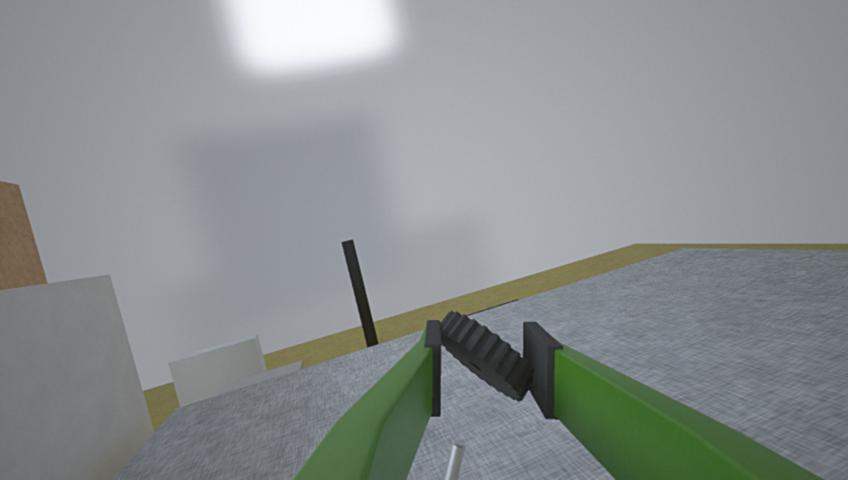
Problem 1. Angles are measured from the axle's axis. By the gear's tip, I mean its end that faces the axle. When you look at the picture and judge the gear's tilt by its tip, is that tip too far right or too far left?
The tip is too far left.
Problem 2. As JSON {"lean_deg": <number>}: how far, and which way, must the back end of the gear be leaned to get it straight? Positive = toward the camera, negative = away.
{"lean_deg": 20}
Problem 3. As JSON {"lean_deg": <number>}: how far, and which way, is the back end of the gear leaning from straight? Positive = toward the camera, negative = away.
{"lean_deg": -20}
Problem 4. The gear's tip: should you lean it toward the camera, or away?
away
